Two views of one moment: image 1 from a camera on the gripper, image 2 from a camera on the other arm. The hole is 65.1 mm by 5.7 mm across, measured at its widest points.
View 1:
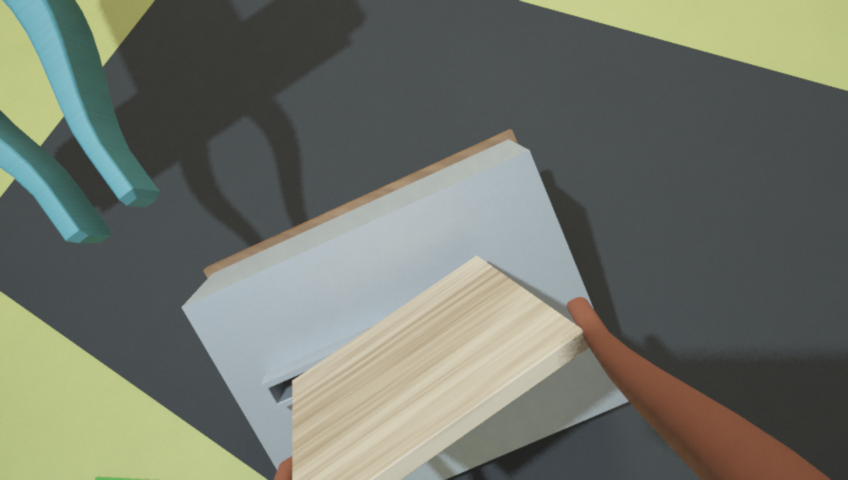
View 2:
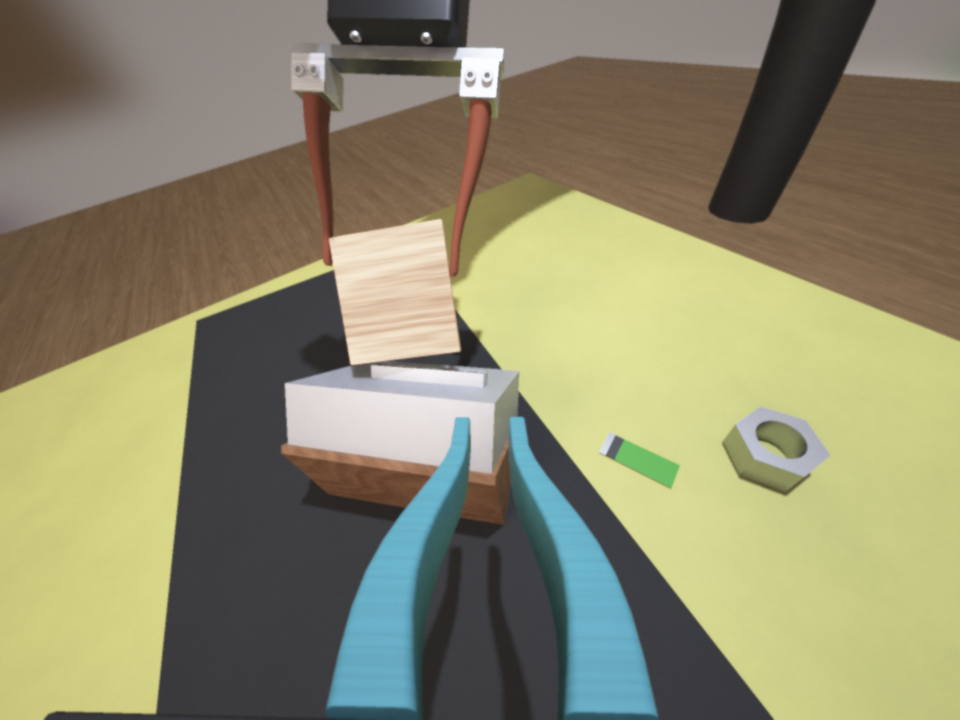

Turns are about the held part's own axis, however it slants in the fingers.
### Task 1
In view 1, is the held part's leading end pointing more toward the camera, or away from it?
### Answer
away
